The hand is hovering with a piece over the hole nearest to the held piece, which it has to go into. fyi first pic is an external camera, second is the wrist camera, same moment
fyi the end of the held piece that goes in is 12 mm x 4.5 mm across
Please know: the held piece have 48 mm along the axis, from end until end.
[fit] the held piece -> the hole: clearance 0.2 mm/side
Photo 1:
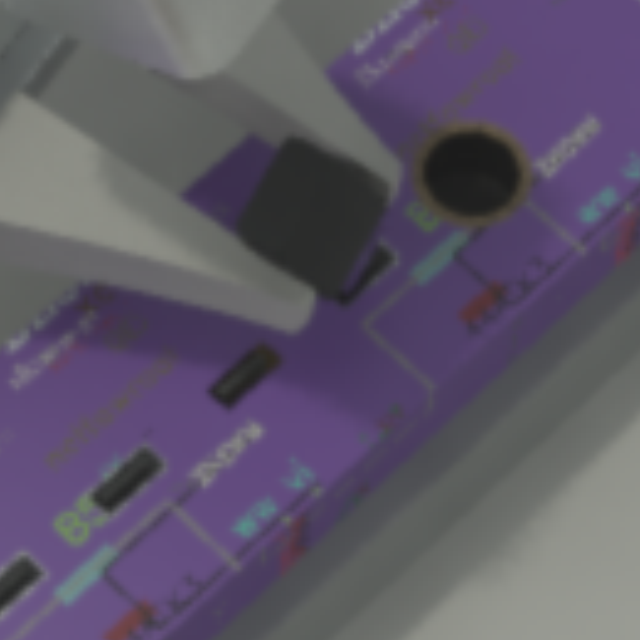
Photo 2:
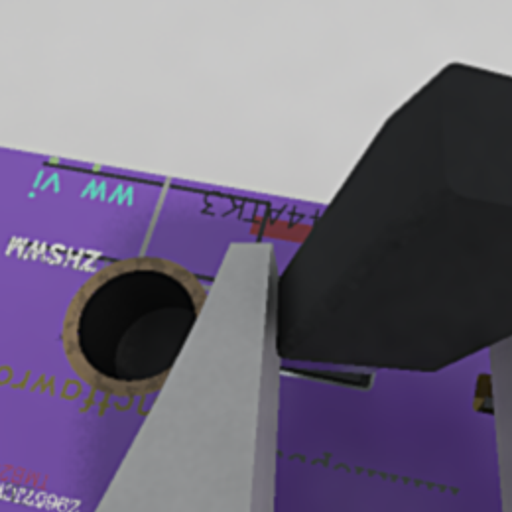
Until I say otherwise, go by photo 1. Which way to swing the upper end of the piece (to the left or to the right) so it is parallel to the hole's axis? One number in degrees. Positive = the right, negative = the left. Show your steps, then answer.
Lower end at [355, 255]
30 mm back along its center line: [311, 217]
If it were straight, that would be at [360, 165]
The difference has a component of 46.1 px to the left
At about 6.64 px/mm, that's 46.1 / 6.64 = 6.9 mm
Its upper end leans asin(6.9 / 30) = 13° that way, so its lower end points to the right
Answer: +13
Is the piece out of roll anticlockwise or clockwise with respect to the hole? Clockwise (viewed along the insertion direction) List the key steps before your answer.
Across its lower end, its midline runs from [336, 288] to [374, 223]
Matched to the hole, that would run from [330, 283] to [380, 227]
So it's rolled about 12° anticlockwise
Answer: anticlockwise
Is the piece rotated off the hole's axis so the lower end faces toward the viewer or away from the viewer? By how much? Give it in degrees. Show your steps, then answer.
Lower end at [355, 255]
30 mm back along its center line: [311, 217]
If it were straight, that would be at [360, 165]
The difference has a component of 48.4 px toward the viewer
At about 5.86 px/mm, that's 48.4 / 5.86 = 8.3 mm
Its upper end leans asin(8.3 / 30) = 16° that way, so its lower end points away from the viewer
Answer: away, 16°
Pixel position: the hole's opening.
[360, 273]
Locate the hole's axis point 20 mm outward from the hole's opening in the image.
[363, 215]
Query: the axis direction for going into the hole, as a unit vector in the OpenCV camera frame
[-0.02, 0.43, 0.90]
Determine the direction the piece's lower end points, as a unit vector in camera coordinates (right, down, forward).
[0.22, 0.17, 0.96]
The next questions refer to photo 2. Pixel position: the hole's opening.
[325, 361]
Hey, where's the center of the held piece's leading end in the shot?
[325, 352]
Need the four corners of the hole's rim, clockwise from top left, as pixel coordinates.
[283, 334], [376, 353], [368, 388], [274, 369]
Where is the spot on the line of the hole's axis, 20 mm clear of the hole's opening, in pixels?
[312, 302]
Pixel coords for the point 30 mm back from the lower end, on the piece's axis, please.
[435, 264]
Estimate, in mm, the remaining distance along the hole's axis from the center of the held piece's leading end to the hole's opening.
6.0 mm
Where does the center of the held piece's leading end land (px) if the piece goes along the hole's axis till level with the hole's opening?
[328, 367]
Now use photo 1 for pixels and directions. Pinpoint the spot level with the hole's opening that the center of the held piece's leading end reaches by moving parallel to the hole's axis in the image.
[354, 272]
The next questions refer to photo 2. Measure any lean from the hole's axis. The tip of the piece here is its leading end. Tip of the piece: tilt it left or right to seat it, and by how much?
Right by 19°
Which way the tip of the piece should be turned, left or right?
It should be turned to the right.
